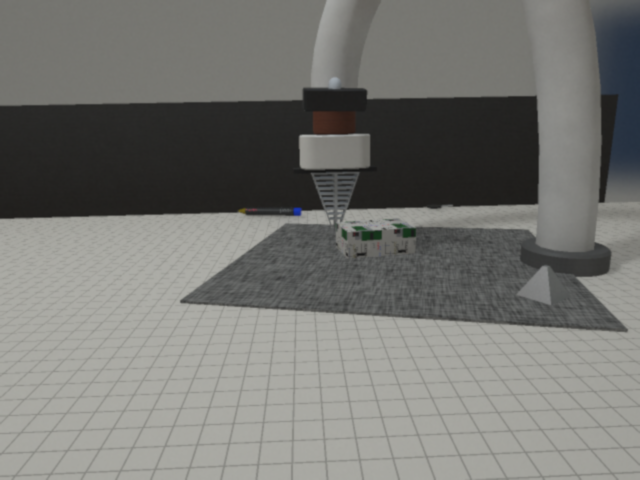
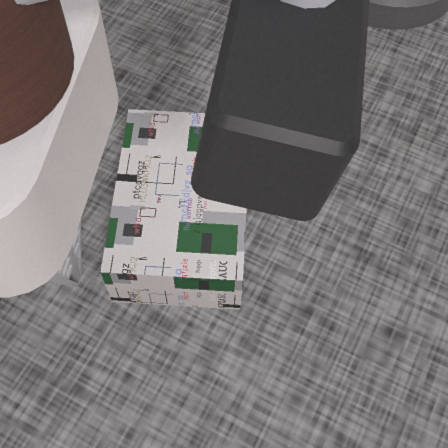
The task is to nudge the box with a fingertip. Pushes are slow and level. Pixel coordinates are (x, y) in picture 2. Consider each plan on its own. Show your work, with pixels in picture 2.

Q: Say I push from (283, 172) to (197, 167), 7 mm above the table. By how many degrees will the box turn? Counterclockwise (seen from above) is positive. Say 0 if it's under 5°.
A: Center of mass: (182, 206)
Looking along the push, its line passes 29 mm right of the center of mass.
Pushing on the right turns it counterclockwise.
Answer: 26

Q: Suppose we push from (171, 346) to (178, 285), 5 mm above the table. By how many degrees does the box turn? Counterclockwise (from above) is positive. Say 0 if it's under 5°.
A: Center of mass: (182, 206)
The line of the push goes through the center of mass.
That leaves almost no lever to turn it.
Answer: 0

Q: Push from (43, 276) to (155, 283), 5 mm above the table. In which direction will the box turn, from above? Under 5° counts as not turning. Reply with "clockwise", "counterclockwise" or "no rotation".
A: Center of mass: (182, 206)
Looking along the push, its line passes 35 mm right of the center of mass.
Pushing on the right turns it counterclockwise.
Answer: counterclockwise
